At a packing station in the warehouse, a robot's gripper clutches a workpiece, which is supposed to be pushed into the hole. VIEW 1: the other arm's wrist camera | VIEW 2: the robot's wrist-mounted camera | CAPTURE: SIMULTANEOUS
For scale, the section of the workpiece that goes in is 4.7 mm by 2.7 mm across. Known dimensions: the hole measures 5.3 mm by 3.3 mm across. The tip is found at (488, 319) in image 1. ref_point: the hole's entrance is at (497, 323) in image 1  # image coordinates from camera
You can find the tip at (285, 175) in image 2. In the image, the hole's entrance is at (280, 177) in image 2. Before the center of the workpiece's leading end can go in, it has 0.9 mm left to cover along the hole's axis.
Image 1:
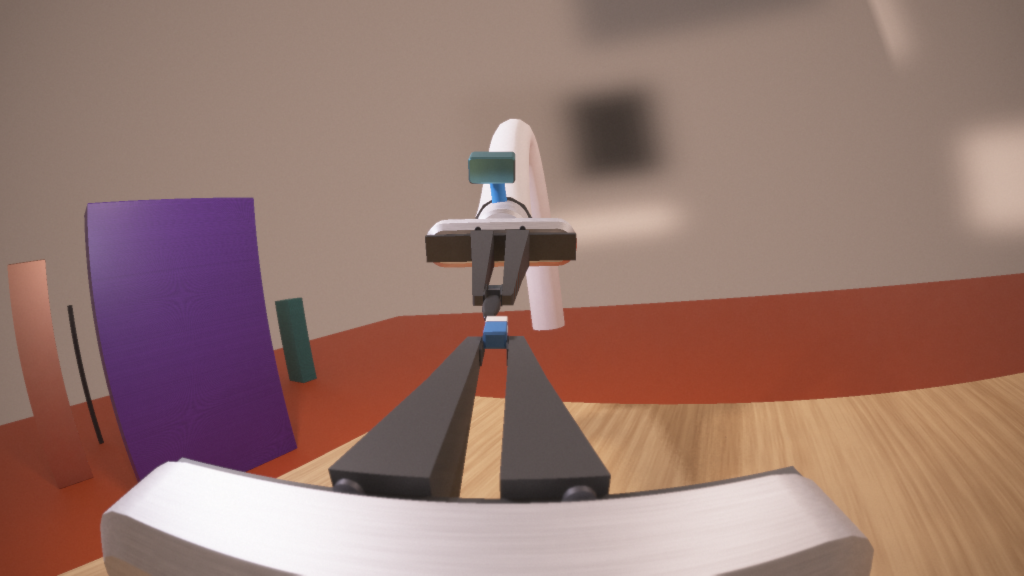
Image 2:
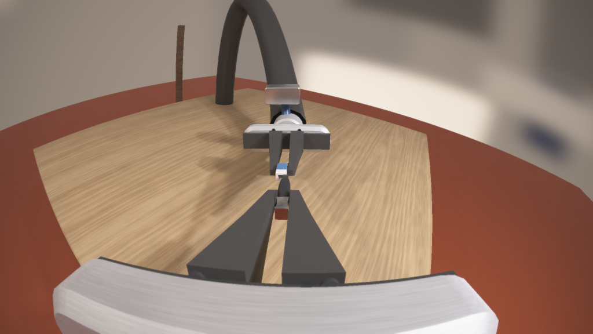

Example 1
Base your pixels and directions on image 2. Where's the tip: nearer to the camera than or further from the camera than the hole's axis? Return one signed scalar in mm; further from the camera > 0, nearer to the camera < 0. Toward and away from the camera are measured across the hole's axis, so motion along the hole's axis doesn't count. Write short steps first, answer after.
Image 2: tip at (285, 175), hole at (280, 177)
Image 1: tip at (488, 319), hole at (497, 323)
Let g be the gap along the axis, d the offset away from image 2's camera, and s the offset to the right in image 2
s ≈ 3.8 mm
In image 2 it looks -1.9 mm out along the axis: 0.4 g + 0.91 d - 0.02 s = -1.9
In image 1 it looks 1.4 mm out along the axis: 0.28 g - 0.92 d - 0.26 s = 1.4
Solving: g = 0.8 mm, d = -2.4 mm
So: -2.4
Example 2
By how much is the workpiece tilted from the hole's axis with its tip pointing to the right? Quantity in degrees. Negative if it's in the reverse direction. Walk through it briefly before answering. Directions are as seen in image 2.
Tip at (285, 175)
50 mm back along its center line: (282, 206)
If it were straight, that would be at (282, 206)
The difference has a component of 0.5 px to the left
At about 1.58 px/mm, that's 0.5 / 1.58 = 0.3 mm
Its back end leans asin(0.3 / 50) = 0° that way
So: 0
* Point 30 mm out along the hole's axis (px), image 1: (499, 307)
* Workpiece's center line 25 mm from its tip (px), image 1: (491, 305)
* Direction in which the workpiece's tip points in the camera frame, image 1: [-0.01, 0.19, -0.98]
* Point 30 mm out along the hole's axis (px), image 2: (278, 193)
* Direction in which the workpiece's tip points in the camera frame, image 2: [0.00, -0.36, 0.93]
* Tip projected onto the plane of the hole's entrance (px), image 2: (285, 174)
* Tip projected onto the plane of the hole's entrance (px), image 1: (488, 319)
